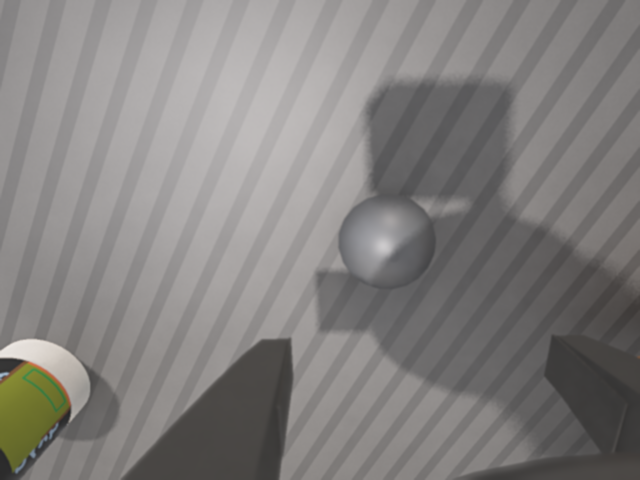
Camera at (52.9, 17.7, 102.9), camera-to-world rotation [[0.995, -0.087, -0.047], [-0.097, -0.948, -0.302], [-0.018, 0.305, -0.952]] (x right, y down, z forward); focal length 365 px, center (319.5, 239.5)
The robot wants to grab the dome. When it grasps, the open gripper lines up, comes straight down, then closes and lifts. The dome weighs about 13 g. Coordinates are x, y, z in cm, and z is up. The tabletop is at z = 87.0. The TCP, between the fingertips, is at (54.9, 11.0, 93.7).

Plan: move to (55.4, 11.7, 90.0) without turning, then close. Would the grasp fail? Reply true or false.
true

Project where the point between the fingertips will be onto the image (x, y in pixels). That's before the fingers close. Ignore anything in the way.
(406, 280)
